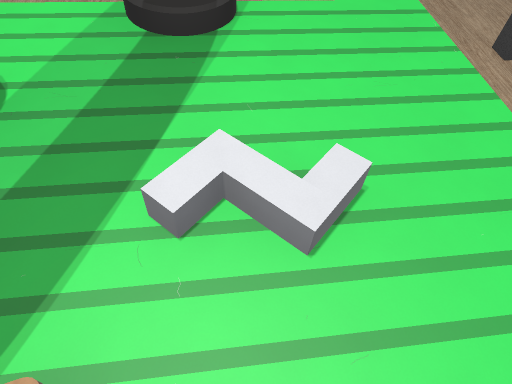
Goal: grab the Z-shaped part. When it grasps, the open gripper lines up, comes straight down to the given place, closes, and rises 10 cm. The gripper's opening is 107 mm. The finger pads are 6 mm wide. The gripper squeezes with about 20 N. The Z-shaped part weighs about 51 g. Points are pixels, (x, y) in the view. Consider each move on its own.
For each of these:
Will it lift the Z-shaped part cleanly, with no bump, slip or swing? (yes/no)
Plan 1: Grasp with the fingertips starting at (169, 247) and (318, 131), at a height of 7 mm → yes
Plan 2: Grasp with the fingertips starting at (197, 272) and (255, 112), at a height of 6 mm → yes
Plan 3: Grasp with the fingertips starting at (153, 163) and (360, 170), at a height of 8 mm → no
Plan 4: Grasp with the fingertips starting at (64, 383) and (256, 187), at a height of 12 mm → no
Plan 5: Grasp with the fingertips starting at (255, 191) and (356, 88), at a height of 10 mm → no
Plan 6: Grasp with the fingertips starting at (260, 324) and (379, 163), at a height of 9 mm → no
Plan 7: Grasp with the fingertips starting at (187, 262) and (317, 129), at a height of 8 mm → yes
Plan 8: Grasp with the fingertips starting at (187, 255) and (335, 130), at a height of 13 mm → yes
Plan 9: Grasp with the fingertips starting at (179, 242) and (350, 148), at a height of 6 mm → yes
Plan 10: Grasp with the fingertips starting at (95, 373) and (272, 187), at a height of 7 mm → no
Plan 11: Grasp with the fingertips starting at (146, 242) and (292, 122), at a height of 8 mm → yes
